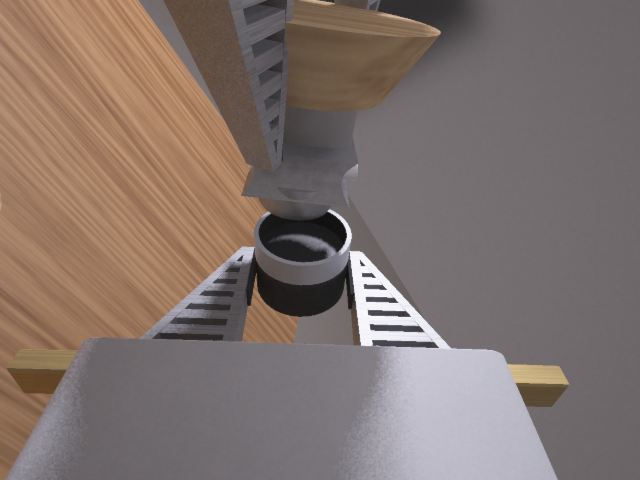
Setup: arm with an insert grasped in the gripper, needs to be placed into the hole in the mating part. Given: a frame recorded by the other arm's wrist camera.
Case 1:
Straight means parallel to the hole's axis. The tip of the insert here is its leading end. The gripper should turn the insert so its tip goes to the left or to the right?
So the tip goes to the right.
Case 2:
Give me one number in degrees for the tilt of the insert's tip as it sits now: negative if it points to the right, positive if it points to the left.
+4°
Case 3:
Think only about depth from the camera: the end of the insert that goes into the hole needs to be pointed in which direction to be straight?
Away from the camera
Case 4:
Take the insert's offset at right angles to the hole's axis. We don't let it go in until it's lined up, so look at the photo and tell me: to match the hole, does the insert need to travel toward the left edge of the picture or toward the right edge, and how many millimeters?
Toward the right edge, 3 mm
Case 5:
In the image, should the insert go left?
No
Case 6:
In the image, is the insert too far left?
Yes
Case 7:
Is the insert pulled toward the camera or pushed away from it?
pushed
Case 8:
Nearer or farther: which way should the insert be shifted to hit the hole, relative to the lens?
Nearer
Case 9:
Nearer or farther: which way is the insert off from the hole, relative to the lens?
Farther
